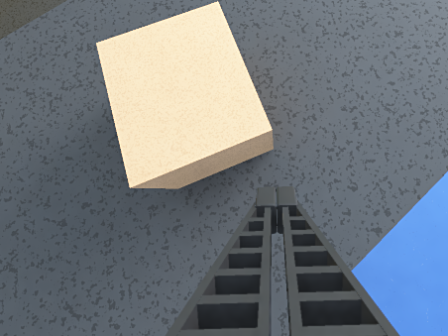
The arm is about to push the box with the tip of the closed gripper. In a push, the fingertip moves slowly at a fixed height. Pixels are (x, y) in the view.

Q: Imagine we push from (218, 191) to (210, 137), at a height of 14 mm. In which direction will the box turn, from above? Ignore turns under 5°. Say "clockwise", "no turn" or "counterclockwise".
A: no turn
